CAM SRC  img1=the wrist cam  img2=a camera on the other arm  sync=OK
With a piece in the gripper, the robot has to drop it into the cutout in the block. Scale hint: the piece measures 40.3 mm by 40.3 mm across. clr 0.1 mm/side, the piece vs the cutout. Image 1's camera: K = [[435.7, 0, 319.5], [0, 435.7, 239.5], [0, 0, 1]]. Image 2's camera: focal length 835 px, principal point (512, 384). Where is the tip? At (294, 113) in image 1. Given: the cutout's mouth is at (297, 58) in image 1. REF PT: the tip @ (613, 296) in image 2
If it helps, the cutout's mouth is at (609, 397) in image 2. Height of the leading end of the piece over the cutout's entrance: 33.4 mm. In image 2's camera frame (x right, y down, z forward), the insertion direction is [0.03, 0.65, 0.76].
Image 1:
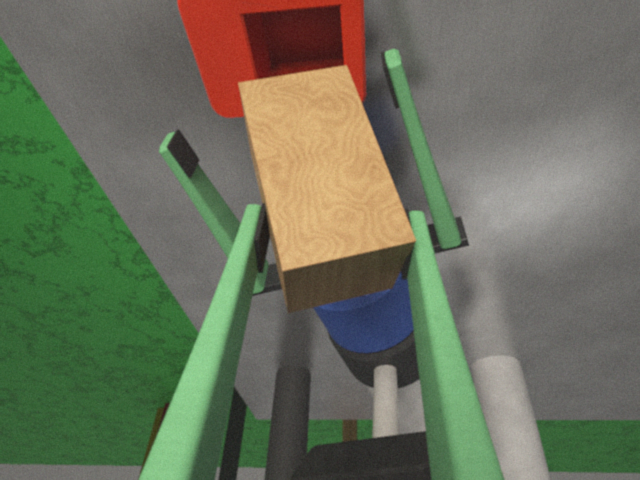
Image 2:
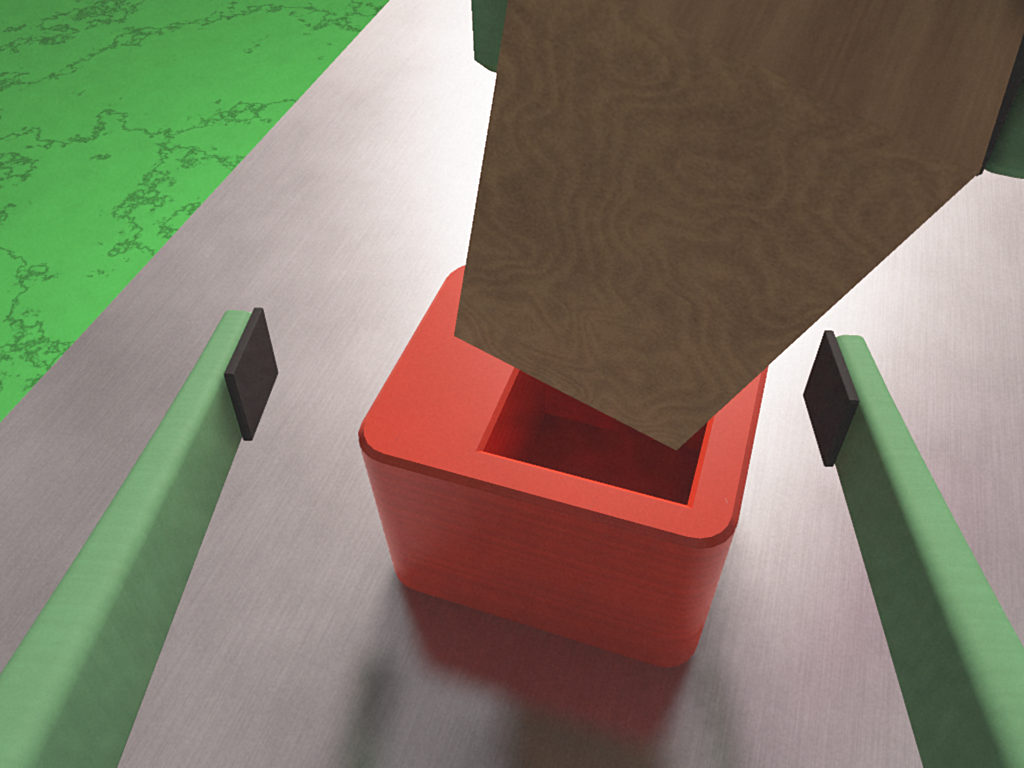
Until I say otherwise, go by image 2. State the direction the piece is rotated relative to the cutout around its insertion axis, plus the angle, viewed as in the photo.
clockwise, 6°
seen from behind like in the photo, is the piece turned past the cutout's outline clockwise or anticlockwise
clockwise
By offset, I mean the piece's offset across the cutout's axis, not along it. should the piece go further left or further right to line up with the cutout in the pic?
further right
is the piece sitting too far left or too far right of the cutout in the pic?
too far left
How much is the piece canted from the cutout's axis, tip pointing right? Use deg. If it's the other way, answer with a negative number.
-12
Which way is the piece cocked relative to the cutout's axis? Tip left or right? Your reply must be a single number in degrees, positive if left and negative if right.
+12
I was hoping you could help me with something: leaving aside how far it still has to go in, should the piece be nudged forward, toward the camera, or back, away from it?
back
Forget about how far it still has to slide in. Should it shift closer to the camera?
No
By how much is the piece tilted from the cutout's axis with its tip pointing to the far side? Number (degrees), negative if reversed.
+18
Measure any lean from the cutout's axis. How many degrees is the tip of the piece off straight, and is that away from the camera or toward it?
18°, away from the camera
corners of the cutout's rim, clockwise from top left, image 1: (242, 16), (340, 6), (346, 96), (262, 102)
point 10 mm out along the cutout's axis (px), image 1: (296, 70)
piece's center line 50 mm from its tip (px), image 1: (326, 217)
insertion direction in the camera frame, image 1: [0.04, -0.76, 0.64]
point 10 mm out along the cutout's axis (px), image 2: (612, 364)
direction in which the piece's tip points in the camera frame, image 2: [-0.13, 0.36, 0.92]
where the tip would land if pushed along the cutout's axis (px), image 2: (603, 418)
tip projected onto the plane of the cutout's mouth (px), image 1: (300, 70)
